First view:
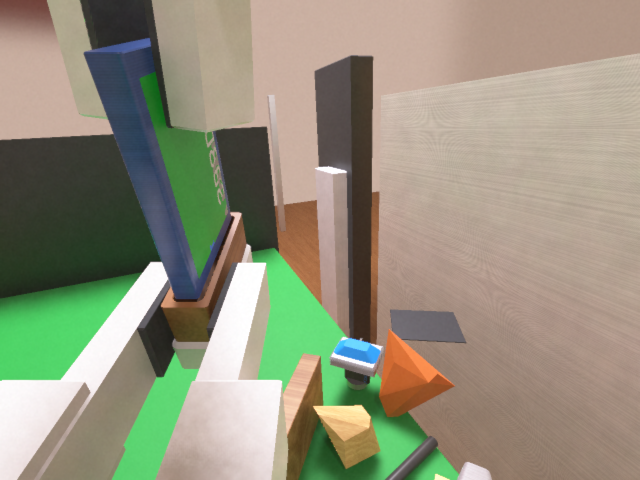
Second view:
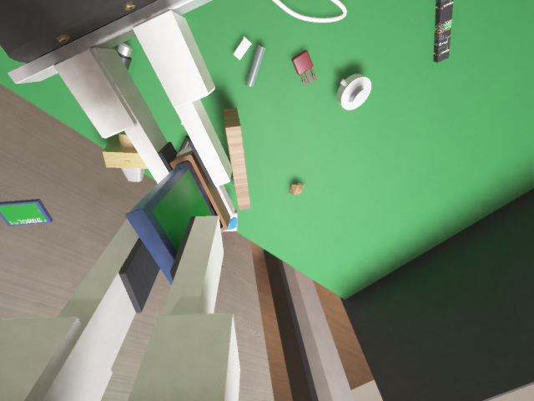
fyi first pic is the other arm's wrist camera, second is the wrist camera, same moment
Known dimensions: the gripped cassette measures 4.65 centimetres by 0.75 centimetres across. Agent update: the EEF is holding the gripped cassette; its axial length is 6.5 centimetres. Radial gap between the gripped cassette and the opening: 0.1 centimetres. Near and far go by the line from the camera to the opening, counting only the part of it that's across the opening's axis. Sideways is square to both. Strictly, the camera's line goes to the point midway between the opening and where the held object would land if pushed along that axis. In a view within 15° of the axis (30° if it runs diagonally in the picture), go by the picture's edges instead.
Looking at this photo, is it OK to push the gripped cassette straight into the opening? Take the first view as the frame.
Yes. It's lined up and straight, so slide it straight in.
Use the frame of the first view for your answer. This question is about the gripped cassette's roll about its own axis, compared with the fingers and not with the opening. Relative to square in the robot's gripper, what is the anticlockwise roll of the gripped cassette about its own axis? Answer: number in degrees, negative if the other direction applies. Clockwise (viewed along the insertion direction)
20
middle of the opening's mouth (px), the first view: (208, 251)
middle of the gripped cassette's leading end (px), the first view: (207, 251)
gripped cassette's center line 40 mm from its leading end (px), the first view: (179, 143)
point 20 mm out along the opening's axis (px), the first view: (195, 203)
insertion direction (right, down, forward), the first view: [0.00, 0.80, 0.60]
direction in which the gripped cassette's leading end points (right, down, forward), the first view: [0.00, 0.80, 0.59]
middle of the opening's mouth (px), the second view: (200, 197)
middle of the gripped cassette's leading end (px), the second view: (199, 197)
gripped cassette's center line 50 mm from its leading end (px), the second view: (175, 240)
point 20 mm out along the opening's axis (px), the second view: (192, 211)
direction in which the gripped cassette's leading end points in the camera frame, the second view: [-0.01, -0.40, 0.92]
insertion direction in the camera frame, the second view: [-0.01, -0.40, 0.92]
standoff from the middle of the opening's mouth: 0 mm
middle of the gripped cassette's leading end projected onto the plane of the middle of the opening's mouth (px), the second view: (199, 196)
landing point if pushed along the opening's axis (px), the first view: (207, 252)
